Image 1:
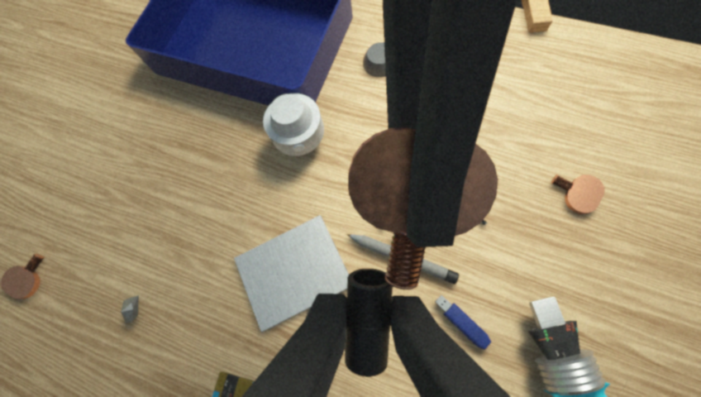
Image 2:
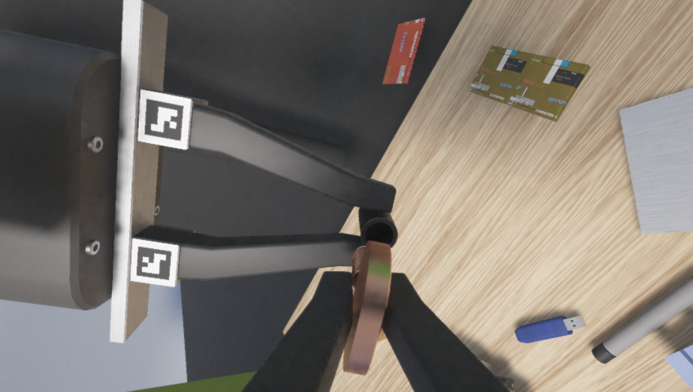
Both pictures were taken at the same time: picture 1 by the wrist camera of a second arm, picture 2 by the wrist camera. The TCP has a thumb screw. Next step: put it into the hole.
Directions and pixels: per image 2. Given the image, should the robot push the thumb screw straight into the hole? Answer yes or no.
No. Tilt the thumb screw's rear end 4° to the right and 5° toward the viewer, pivoting on its tip. Move the thumb screw 6.3 mm to the right and 6.9 mm toward the viewer. Then push it straight in.
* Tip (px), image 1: x=401, y=281
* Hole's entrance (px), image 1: x=370, y=277
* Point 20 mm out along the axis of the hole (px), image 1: x=373, y=213
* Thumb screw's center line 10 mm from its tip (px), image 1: x=407, y=250
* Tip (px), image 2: x=366, y=256
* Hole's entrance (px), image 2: x=379, y=235
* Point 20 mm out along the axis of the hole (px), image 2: x=385, y=257
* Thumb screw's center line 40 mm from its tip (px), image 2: x=365, y=332
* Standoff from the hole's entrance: 0.7 mm
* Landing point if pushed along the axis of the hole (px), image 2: x=366, y=255
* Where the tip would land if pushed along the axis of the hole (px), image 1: x=401, y=283
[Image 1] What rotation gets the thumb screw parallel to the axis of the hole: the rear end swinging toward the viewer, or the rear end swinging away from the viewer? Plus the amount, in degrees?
Away, 1°
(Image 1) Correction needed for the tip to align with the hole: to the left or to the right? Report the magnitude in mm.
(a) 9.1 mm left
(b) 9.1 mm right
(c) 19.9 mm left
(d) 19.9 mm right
a
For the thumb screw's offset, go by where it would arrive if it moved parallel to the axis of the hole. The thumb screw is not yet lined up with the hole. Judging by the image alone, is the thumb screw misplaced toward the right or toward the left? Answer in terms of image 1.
Toward the right
